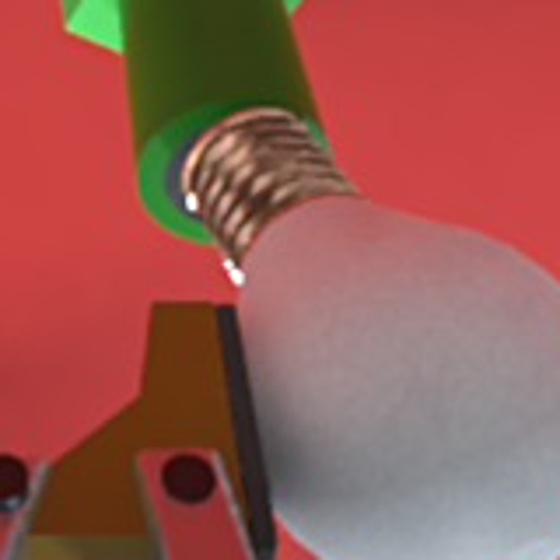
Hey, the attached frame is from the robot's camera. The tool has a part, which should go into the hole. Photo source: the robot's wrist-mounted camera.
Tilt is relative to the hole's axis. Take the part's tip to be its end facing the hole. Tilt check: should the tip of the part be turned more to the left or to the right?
right
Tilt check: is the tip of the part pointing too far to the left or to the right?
left
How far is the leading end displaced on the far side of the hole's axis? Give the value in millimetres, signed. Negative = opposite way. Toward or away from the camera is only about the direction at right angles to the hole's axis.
-4
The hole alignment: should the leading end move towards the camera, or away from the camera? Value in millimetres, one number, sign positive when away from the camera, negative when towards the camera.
4
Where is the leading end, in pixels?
[243, 160]
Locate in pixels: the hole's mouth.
[233, 175]
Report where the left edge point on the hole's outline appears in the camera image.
[164, 188]
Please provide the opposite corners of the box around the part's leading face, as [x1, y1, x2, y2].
[184, 109, 301, 209]
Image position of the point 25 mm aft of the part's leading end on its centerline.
[348, 307]
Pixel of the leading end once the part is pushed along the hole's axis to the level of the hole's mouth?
[240, 147]
